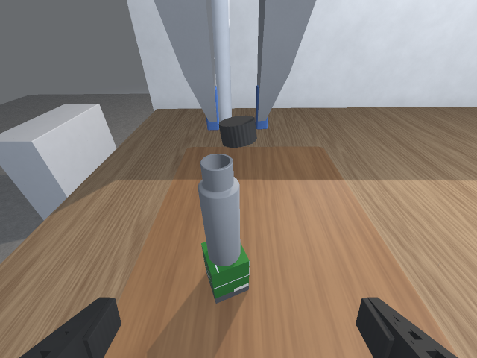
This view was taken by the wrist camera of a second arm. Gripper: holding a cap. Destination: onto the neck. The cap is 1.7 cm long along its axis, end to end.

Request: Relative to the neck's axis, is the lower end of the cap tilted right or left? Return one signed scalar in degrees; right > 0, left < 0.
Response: +8
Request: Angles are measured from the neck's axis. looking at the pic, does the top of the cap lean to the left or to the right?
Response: left
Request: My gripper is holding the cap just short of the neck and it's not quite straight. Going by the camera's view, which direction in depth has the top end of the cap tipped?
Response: Away from the camera
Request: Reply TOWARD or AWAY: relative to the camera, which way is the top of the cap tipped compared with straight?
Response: AWAY
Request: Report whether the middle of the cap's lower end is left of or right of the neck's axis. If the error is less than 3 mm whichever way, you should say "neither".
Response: right
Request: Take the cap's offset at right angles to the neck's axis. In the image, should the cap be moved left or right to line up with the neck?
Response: Left
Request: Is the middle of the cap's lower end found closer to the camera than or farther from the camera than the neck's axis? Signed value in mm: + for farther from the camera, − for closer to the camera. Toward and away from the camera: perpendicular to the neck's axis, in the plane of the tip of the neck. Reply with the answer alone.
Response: +26
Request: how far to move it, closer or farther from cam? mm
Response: closer, 26 mm
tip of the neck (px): (216, 161)
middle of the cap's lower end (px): (239, 140)
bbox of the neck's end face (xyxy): [200, 153, 232, 169]
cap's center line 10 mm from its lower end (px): (237, 129)
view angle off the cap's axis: 70°
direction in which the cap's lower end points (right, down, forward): [0.15, 0.85, 0.50]
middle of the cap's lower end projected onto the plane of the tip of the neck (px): (239, 143)
